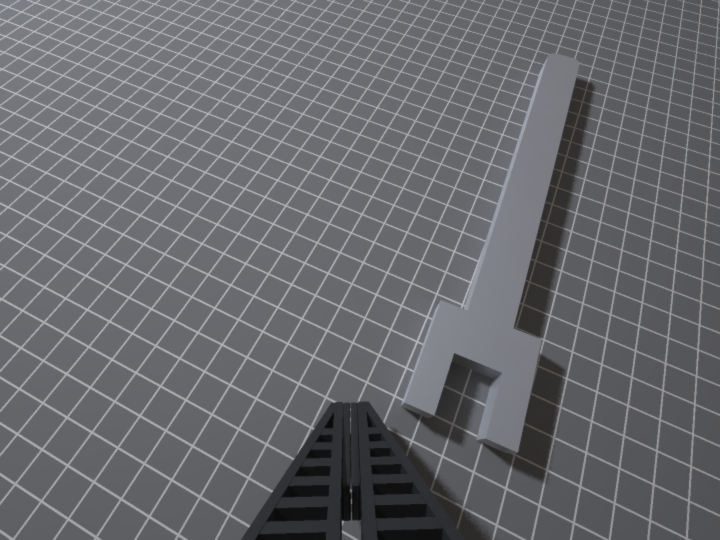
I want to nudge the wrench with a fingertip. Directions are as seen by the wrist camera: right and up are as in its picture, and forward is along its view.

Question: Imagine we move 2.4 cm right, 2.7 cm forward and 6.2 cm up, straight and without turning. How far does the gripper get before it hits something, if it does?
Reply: All the way

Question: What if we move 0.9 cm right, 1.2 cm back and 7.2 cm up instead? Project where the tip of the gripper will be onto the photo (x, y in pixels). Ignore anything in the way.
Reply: (382, 178)
